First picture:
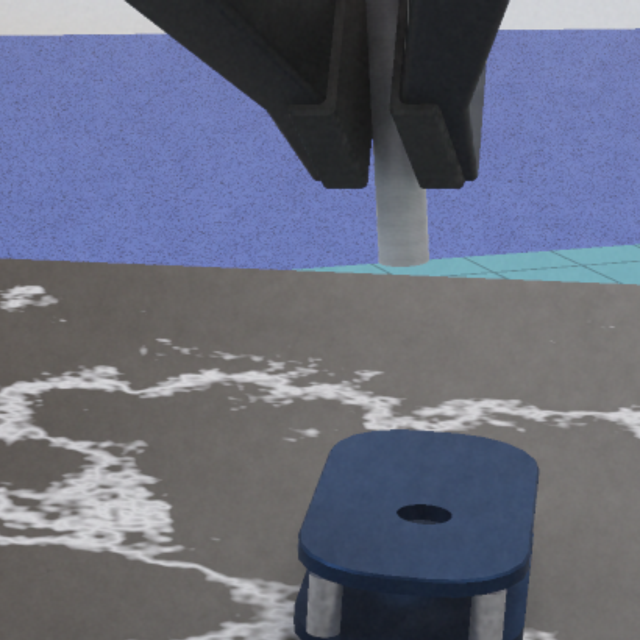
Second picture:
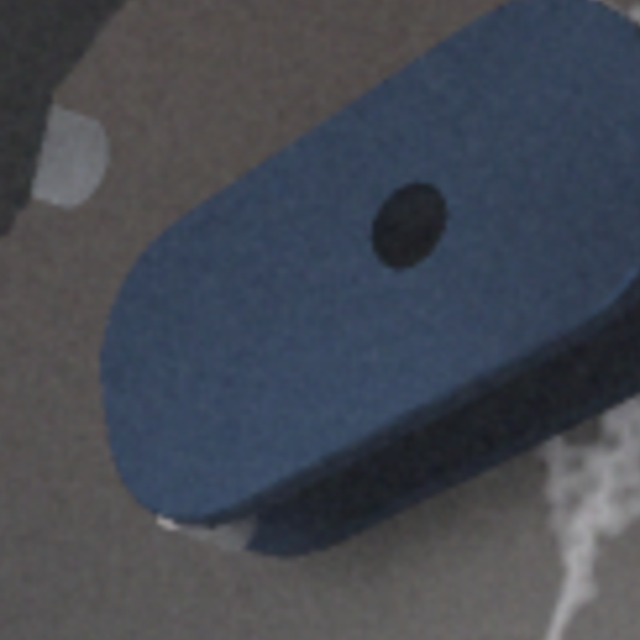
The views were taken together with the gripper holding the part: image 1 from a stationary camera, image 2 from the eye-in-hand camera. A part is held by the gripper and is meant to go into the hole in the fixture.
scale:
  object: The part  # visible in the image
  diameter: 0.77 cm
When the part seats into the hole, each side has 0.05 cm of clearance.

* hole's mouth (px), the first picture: [424, 514]
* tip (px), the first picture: [404, 260]
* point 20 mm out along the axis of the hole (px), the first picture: [433, 392]
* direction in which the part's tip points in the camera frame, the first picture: [0.03, 0.95, 0.31]
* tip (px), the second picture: [74, 162]
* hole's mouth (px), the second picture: [408, 225]
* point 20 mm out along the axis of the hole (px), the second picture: [262, 151]
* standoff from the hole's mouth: 39 mm
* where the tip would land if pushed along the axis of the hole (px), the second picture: [378, 306]
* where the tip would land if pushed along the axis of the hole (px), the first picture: [388, 499]
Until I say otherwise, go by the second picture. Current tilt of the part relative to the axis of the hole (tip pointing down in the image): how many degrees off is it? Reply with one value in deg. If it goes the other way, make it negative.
-4
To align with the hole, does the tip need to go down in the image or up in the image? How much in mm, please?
up, 8 mm
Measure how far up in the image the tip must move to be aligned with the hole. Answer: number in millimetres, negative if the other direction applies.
8
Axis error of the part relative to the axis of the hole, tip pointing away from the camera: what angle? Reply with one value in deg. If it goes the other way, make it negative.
5
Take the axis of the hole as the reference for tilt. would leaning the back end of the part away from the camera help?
yes
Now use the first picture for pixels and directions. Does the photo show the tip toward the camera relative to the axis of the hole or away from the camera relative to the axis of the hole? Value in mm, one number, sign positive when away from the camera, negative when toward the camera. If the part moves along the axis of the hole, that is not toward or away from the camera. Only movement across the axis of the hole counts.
6
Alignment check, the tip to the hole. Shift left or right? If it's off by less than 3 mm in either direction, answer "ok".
right
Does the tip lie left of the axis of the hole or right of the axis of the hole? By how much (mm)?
left, 6 mm
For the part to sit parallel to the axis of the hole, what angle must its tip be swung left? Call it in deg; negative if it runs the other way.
6
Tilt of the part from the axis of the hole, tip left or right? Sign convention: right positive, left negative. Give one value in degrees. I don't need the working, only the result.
6
